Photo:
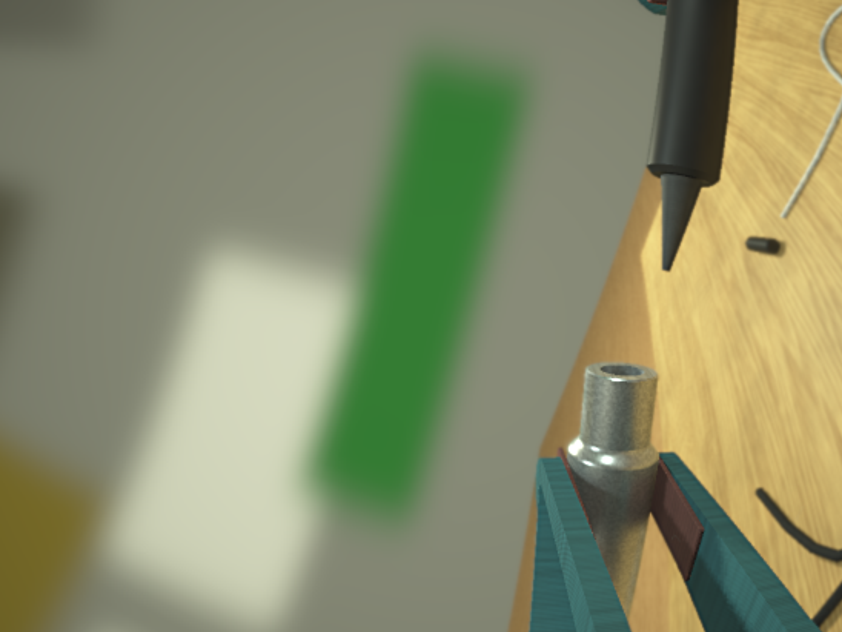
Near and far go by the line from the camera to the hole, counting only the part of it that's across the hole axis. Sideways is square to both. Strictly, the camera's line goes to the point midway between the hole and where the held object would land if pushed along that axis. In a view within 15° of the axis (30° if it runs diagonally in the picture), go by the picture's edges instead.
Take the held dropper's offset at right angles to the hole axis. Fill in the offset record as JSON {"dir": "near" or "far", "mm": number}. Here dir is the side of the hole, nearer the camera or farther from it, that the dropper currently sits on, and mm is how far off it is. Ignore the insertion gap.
{"dir": "near", "mm": 33.7}

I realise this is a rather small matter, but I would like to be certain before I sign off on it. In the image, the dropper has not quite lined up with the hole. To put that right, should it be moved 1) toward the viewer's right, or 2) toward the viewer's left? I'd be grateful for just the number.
2

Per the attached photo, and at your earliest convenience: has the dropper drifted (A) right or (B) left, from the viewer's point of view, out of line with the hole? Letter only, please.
A

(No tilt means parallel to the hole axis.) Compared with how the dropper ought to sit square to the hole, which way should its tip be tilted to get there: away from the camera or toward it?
Away from the camera

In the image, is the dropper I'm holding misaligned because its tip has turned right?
No

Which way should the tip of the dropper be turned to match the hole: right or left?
Right
